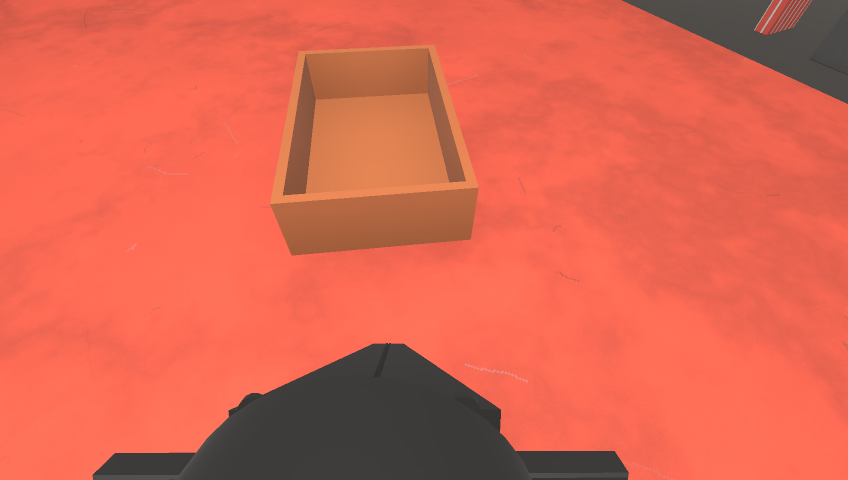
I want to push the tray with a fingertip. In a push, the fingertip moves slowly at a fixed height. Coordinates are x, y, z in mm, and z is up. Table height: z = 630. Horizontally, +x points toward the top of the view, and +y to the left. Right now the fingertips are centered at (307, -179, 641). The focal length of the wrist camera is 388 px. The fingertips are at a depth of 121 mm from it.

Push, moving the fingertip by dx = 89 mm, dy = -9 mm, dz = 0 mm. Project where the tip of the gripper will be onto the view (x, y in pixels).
(418, 173)

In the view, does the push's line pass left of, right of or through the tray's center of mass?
Right of it

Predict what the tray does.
It slides, and turns counterclockwise by about 10° (seen from above).
